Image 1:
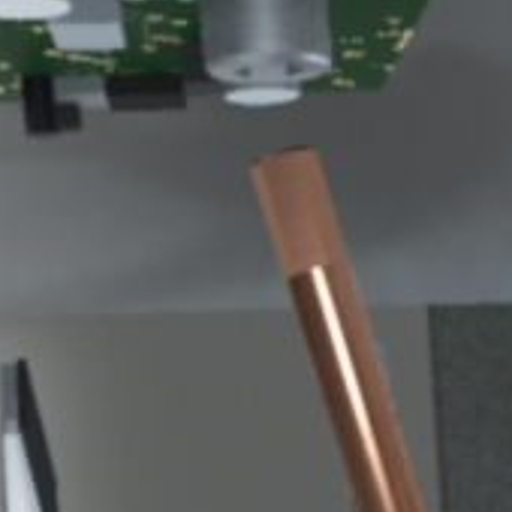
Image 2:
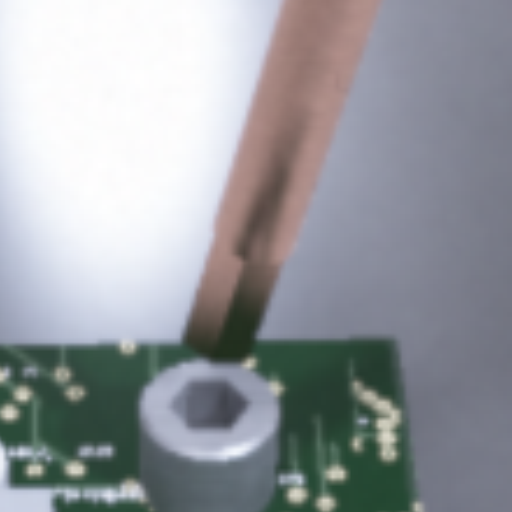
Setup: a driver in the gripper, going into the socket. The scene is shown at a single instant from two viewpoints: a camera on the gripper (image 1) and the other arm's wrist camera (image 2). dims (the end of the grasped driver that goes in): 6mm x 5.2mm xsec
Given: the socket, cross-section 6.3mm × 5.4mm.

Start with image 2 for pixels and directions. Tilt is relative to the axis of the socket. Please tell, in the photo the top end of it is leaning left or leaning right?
right
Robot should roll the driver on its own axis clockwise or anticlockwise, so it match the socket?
clockwise
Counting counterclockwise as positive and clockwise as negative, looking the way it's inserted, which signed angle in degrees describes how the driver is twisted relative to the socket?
14°
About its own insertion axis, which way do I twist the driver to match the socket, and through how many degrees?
Clockwise, through 14 degrees.
